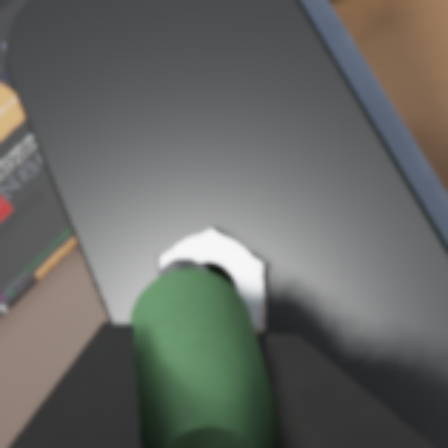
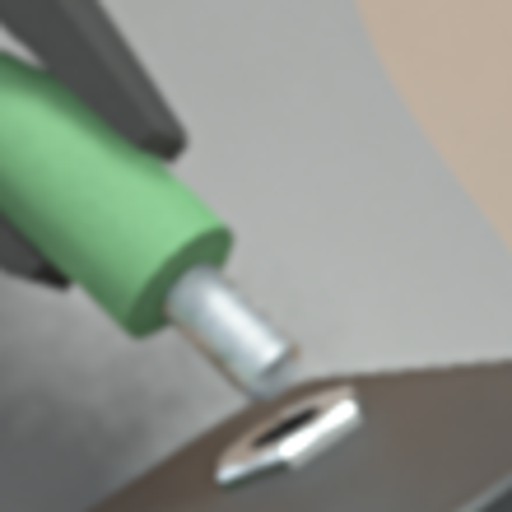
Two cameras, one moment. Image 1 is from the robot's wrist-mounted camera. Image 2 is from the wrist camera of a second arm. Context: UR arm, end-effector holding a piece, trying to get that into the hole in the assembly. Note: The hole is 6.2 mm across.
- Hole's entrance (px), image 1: (208, 291)
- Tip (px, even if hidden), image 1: (183, 279)
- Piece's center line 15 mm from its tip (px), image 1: (193, 348)
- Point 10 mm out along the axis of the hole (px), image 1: (181, 284)
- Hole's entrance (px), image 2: (284, 428)
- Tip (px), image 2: (281, 380)
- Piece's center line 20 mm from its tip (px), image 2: (98, 204)
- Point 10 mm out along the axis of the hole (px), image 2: (218, 313)
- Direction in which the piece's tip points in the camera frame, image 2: [0.71, 0.69, -0.16]
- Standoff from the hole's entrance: 0.35 cm
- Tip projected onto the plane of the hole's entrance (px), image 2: (304, 420)
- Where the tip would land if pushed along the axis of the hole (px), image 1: (193, 282)
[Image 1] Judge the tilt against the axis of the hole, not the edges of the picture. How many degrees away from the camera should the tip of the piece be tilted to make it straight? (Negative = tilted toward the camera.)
-25°
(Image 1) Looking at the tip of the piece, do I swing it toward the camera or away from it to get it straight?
Toward
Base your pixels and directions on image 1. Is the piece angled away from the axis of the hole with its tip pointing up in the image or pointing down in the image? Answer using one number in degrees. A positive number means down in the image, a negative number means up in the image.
-21
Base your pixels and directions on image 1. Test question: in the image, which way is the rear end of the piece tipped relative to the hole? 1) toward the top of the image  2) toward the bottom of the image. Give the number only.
2
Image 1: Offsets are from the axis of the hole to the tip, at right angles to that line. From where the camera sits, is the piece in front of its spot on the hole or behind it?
behind
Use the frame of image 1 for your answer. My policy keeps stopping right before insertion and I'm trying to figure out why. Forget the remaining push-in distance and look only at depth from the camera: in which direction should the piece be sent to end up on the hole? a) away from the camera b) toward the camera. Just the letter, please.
b
